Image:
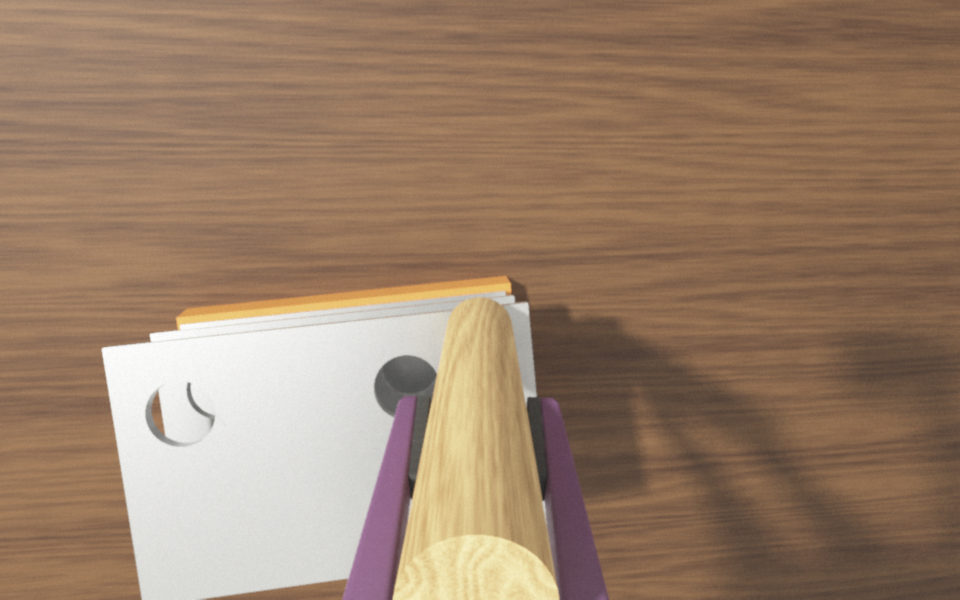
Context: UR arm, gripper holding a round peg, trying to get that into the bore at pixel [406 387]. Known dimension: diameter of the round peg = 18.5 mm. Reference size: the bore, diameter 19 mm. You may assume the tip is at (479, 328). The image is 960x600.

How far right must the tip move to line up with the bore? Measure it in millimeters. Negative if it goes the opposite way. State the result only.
-21
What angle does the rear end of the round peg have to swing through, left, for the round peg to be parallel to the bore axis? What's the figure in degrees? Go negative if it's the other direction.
-5
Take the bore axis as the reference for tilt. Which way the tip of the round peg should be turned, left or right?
It should be turned to the left.
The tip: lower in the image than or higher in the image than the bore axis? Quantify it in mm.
higher, 17 mm
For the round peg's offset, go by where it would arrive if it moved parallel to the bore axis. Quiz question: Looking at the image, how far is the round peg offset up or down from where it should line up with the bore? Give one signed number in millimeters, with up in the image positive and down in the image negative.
+17 mm
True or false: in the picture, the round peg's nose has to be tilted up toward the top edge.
False
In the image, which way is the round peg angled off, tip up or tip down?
Tip up
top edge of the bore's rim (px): (406, 355)
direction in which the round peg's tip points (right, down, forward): [0.00, -0.25, 0.97]
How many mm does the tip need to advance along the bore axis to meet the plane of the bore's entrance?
Unclear from nearly end-on: probably 0 to 7 mm. A look from the side would settle it.
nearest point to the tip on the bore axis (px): (406, 390)
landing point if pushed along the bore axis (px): (478, 327)
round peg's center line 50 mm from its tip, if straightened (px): (501, 362)
